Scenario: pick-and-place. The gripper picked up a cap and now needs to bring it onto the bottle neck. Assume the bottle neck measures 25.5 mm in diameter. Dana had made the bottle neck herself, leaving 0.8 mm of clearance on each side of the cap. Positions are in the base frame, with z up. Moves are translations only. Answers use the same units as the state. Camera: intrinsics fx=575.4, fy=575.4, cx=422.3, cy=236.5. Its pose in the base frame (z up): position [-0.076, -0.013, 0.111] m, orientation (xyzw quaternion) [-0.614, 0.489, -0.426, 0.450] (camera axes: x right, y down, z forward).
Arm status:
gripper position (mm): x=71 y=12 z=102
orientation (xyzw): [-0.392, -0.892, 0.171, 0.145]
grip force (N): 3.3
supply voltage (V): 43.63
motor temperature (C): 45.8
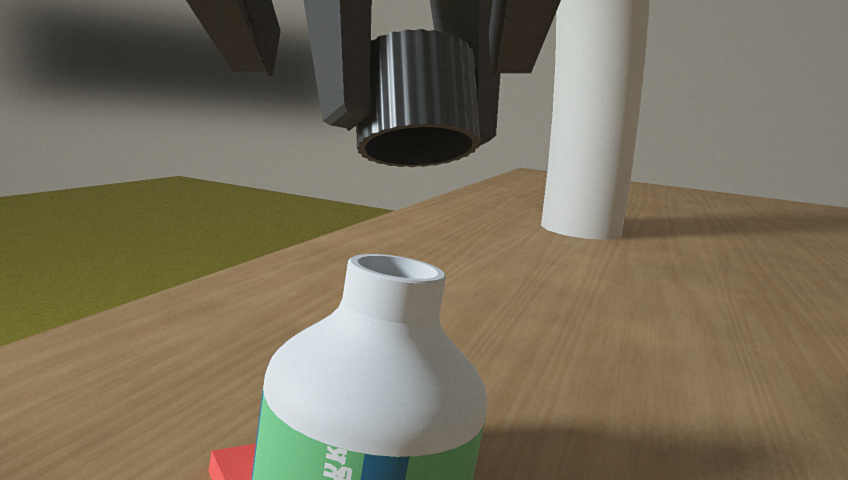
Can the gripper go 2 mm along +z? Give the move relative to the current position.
x=0 y=0 z=2
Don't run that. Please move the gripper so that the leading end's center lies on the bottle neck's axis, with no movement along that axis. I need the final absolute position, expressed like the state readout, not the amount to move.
x=69 y=12 z=102
